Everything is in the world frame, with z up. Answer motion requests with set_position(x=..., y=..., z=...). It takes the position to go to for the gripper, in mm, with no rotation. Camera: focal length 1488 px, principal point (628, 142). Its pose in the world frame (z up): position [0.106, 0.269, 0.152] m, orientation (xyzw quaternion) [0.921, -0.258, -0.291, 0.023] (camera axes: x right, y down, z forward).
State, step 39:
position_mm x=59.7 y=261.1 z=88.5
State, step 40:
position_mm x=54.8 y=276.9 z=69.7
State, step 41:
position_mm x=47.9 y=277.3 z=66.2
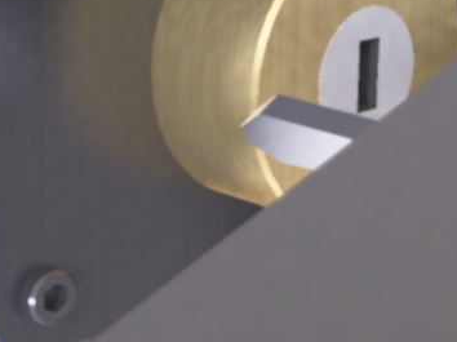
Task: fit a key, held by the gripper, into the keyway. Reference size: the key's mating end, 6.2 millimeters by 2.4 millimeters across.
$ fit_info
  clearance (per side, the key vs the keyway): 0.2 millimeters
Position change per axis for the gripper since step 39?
x=-11.8 y=16.2 z=-22.3
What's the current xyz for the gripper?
x=47.9 y=277.3 z=66.2
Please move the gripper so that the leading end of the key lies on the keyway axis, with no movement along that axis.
set_position(x=48.8, y=278.4, z=51.5)
